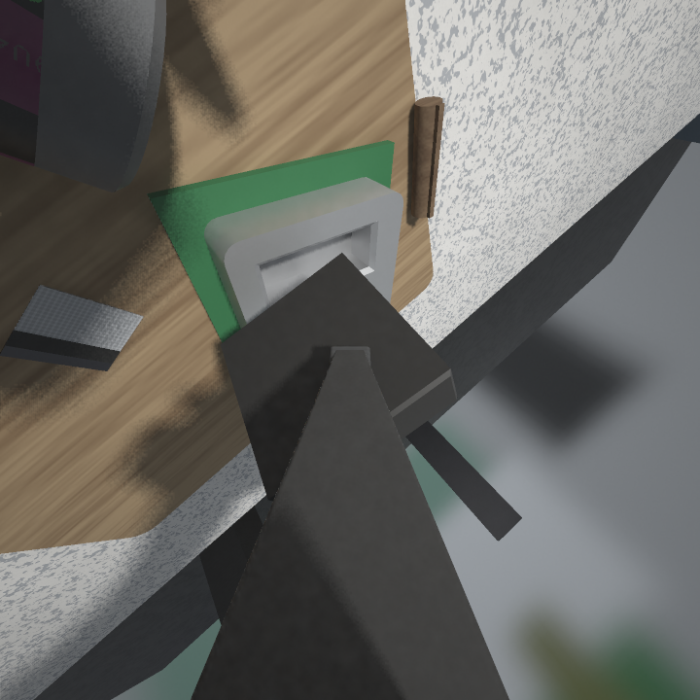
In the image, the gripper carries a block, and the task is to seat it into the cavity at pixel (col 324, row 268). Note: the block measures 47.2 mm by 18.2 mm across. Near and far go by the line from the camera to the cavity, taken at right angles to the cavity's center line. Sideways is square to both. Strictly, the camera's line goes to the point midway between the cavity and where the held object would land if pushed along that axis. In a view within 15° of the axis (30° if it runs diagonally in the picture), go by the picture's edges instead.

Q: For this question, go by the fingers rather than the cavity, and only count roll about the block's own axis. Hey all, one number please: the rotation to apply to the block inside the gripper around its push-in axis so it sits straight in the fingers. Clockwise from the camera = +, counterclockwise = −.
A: 25°

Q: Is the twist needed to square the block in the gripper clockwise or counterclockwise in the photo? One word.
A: clockwise

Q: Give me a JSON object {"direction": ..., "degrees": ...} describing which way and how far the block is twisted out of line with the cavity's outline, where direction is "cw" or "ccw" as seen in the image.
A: {"direction": "ccw", "degrees": 25}

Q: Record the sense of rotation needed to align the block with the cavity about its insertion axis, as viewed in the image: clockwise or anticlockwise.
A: clockwise

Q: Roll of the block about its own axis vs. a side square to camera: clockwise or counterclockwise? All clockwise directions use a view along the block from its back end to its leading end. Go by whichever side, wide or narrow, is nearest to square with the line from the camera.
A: counterclockwise

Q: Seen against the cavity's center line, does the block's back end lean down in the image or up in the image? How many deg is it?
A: 7 degrees down

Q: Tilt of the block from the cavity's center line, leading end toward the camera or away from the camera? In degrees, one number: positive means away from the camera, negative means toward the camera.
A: 4

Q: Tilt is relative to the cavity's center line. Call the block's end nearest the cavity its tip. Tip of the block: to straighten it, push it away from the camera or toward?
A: Toward

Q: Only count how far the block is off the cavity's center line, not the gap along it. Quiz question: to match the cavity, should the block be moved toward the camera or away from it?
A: Away from it

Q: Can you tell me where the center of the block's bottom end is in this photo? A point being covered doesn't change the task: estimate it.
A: (295, 313)

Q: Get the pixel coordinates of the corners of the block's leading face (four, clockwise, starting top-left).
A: (224, 342), (339, 254), (358, 287), (257, 363)

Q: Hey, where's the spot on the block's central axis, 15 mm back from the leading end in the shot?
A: (312, 342)

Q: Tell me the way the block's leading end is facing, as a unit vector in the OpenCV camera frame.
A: [-0.46, -0.67, 0.58]

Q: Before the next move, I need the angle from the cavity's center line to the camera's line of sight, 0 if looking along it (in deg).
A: 44

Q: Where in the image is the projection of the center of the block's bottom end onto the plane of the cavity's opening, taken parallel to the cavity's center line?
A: (275, 290)

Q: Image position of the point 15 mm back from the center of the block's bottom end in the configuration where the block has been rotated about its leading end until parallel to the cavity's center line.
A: (318, 340)

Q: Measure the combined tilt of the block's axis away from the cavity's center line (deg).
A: 8
